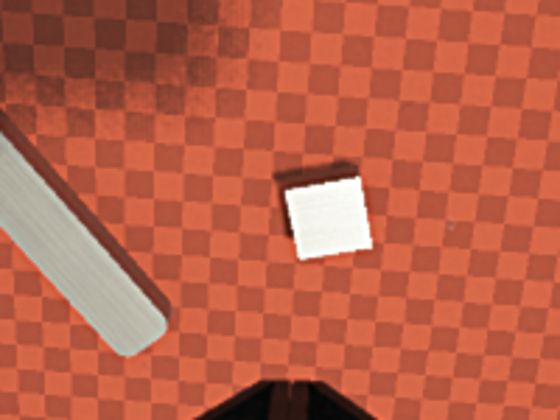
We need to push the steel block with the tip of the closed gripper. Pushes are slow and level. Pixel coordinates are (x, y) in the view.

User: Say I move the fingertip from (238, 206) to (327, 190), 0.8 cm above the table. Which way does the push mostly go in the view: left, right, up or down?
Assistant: right

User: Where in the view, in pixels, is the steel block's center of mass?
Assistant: (328, 211)

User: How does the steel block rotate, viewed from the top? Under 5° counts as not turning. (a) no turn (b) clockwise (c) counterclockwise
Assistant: b
